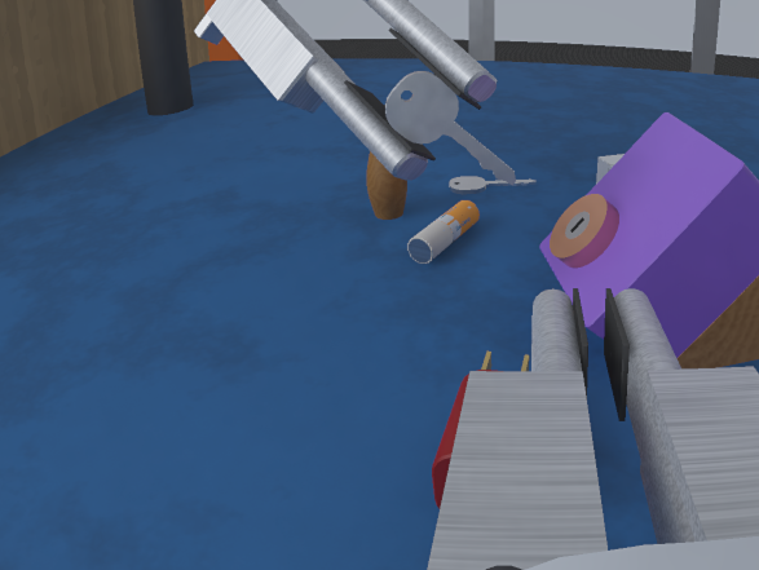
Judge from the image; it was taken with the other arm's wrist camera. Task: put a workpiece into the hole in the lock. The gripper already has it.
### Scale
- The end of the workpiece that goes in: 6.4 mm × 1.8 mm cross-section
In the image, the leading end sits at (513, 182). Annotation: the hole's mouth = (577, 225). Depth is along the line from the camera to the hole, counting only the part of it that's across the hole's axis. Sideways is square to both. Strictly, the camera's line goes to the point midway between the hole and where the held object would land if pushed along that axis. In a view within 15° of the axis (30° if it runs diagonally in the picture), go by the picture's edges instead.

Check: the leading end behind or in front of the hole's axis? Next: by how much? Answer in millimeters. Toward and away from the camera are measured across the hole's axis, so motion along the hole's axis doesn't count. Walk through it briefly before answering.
Leading end at (513, 182), hole at (577, 225)
Gap along the axis ≈ 32.7 mm
Pushed straight in, it lands at (575, 233)
Its miss has a component of 3.4 px toward the viewer
Scale that way ≈ 1.36 px/mm
Offset = 3.4 / 1.36 = 2.5 mm
Final answer: 2.5 mm in front

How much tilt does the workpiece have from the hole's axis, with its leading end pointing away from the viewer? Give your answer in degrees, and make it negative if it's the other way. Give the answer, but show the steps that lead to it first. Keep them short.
If it were straight, the workpiece would be seen about 66° from end-on
It's seen about 66° from end-on
Its tail end leans 66 - 66 = 0°
Final answer: 0

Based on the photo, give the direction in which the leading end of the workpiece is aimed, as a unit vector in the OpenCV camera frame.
[0.69, 0.55, 0.47]

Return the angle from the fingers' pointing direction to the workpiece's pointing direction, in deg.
43

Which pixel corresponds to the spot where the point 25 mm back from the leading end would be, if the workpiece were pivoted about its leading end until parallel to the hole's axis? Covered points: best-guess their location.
(461, 139)
